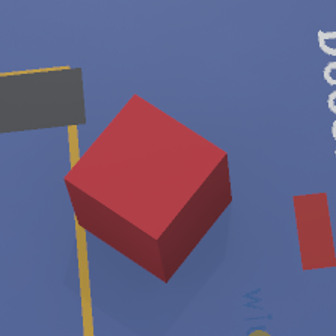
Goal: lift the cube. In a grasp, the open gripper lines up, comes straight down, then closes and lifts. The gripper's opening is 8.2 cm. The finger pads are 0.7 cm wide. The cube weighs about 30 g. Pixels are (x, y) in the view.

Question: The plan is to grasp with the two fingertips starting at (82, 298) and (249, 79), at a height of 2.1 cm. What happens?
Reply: It's held firmly, and lifts cleanly.
